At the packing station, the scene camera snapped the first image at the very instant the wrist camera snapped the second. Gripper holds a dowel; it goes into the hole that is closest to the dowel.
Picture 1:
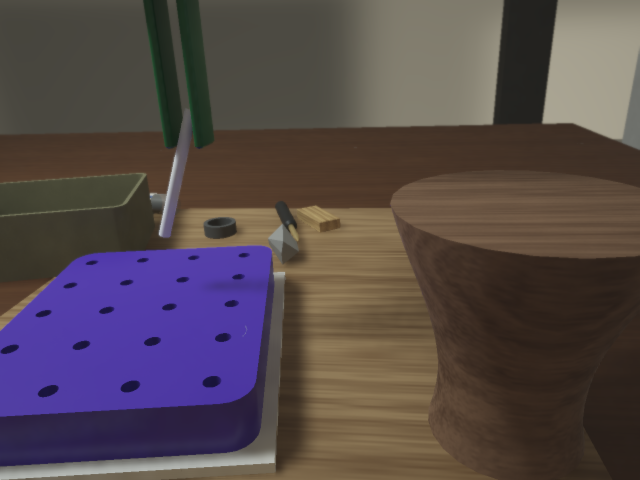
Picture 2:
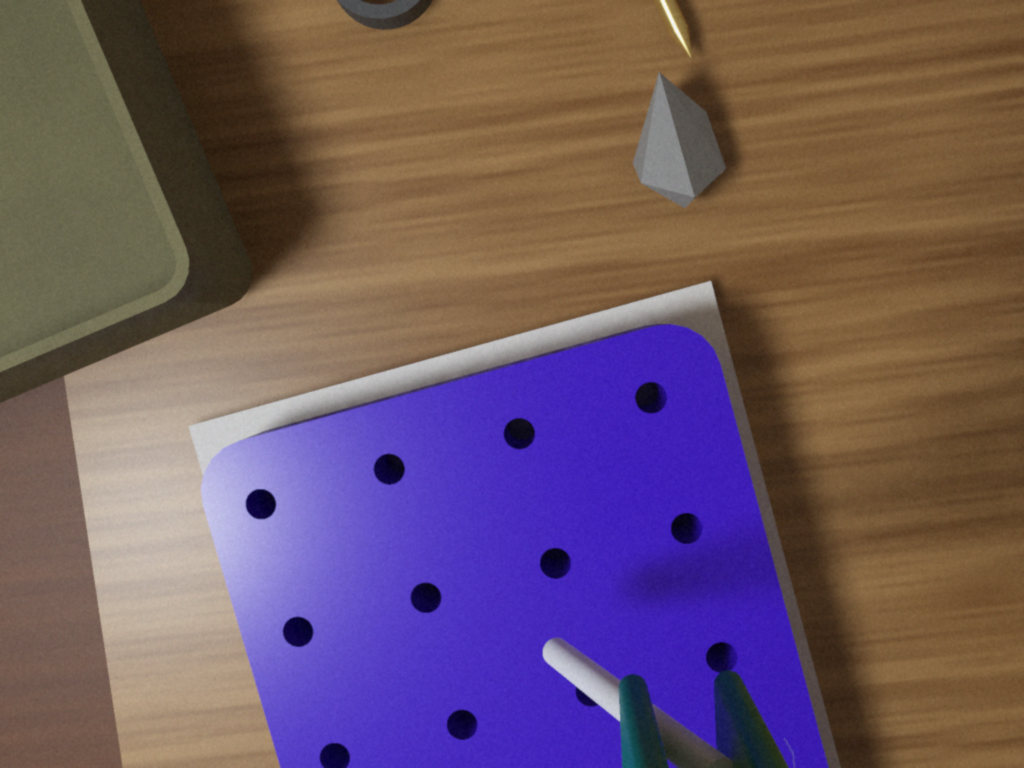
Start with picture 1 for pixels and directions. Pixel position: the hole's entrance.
[182, 279]
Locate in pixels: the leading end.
[164, 234]
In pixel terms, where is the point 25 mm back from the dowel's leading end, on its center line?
[174, 186]
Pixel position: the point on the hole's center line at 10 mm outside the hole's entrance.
[180, 261]
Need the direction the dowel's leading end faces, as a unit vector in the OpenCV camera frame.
[-0.31, 0.87, 0.39]
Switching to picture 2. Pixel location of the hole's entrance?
[555, 563]
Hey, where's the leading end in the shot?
[555, 651]
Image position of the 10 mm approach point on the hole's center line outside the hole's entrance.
[555, 574]
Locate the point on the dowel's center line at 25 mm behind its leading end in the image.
[610, 692]
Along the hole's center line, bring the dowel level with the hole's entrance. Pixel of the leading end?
[555, 609]
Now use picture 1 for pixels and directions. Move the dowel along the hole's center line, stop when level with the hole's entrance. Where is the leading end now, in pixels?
[173, 288]
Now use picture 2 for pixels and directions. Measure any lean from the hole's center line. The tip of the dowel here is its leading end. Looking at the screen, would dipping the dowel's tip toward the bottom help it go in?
No
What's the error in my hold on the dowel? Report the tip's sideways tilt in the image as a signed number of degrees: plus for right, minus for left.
-20°
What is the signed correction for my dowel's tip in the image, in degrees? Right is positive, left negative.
20°
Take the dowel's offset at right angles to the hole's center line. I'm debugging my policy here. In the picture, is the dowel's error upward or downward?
Downward
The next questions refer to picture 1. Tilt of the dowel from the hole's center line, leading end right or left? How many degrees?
18° left
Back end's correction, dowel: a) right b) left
b
